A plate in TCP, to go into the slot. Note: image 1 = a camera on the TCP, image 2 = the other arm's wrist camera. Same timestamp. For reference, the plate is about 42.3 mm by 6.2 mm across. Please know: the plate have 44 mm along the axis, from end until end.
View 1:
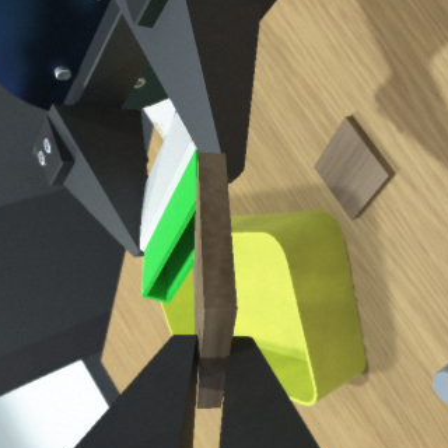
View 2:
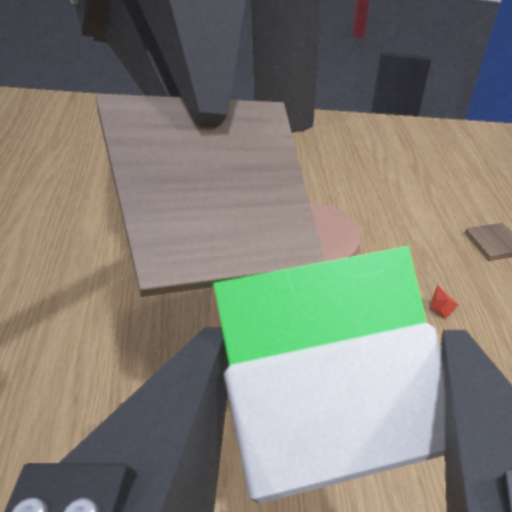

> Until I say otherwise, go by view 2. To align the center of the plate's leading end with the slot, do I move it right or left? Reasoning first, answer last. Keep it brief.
Leading end at (239, 280), slot at (314, 269)
Gap along the axis ≈ 0.9 mm
Pushed straight in, it lands at (240, 284)
Its miss has a component of 75.3 px left
Scale that way ≈ 4.31 px/mm
Offset = 75.3 / 4.31 = 17.5 mm
Final answer: Right
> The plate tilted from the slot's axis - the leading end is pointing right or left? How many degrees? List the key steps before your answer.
Leading end at (239, 280)
30 mm back along its center line: (209, 160)
If it were straight, that would be at (214, 159)
The difference has a component of 4.6 px left
At about 4.33 px/mm, that's 4.6 / 4.33 = 1.1 mm
Its tail end leans asin(1.1 / 30) = 2° that way, so its leading end points right
Final answer: Right, 2°
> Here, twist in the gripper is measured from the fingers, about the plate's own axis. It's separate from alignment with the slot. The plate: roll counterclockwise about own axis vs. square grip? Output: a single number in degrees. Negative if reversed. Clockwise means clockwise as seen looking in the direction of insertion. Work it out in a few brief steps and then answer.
Across its leading end, its midline runs from (140, 293) to (321, 269)
Square in the fingers, that would run from (141, 290) to (317, 272)
So it's rolled about 7° clockwise
Final answer: -7
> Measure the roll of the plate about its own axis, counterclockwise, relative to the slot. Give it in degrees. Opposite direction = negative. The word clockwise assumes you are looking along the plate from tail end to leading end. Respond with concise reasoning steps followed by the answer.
Across its leading end, its midline runs from (140, 293) to (321, 269)
Matched to the slot, that would run from (146, 301) to (327, 260)
So it's rolled about 21° counterclockwise
Final answer: 21
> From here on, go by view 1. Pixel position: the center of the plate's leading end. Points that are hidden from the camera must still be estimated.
(207, 221)
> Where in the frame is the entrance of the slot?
(180, 258)
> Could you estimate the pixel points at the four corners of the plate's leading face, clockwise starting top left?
(198, 151), (225, 153), (214, 274), (193, 274)
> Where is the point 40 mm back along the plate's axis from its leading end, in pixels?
(213, 351)
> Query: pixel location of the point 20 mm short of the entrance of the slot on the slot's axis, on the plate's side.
(180, 316)
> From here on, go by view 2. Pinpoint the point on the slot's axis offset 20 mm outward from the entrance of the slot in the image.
(296, 189)
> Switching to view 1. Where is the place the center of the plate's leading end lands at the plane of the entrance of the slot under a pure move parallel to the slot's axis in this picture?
(207, 219)
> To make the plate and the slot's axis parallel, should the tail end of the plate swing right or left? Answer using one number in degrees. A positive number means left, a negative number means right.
1
